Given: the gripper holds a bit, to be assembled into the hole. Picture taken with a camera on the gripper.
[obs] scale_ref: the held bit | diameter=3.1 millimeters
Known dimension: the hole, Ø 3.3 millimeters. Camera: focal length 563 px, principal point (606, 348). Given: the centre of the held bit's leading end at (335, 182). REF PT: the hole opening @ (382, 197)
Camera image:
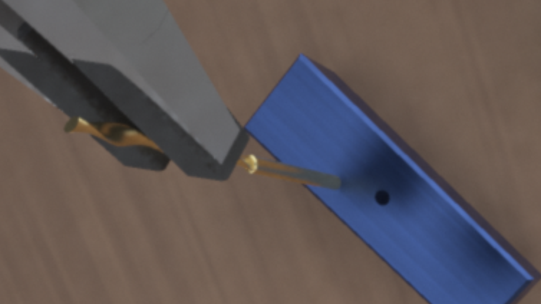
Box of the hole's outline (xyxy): [374, 189, 389, 205]
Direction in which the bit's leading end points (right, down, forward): [0.22, -0.13, 0.97]
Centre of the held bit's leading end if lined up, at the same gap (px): (381, 197)
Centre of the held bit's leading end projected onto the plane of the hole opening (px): (336, 183)
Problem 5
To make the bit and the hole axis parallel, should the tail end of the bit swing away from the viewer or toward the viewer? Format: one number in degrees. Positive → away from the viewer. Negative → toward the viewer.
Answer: -10.2
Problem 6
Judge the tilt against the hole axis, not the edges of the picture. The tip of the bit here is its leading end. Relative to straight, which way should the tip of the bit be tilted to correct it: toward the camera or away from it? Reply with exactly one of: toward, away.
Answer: away
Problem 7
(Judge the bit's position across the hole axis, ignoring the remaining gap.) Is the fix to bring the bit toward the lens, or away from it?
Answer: Toward the lens, 10.1 mm.
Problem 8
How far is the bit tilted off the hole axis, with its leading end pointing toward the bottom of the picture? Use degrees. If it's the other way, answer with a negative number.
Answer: +0.3
